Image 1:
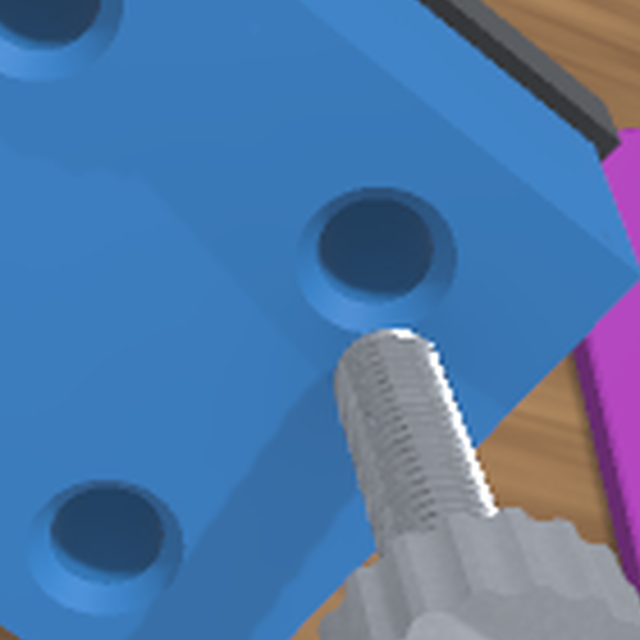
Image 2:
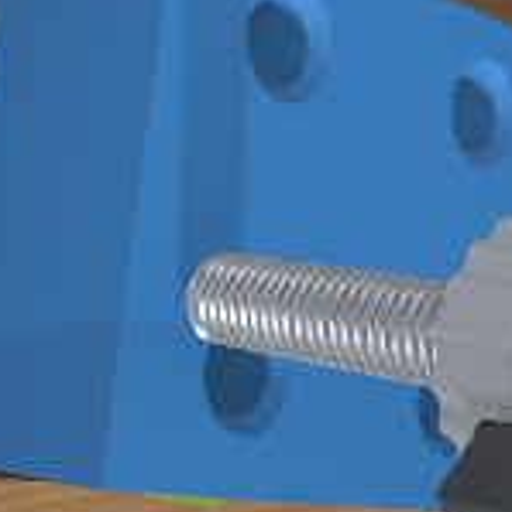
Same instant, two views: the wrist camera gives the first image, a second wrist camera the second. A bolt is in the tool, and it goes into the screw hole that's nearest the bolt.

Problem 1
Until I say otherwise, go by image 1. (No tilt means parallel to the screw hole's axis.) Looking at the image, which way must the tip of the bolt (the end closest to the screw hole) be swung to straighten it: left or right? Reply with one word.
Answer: right
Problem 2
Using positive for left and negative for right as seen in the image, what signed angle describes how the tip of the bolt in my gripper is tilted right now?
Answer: 6°
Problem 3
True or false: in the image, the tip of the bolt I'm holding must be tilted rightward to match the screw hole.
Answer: True
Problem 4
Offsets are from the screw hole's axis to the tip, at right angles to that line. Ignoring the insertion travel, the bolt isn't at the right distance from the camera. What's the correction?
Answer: Bring it closer to the camera.
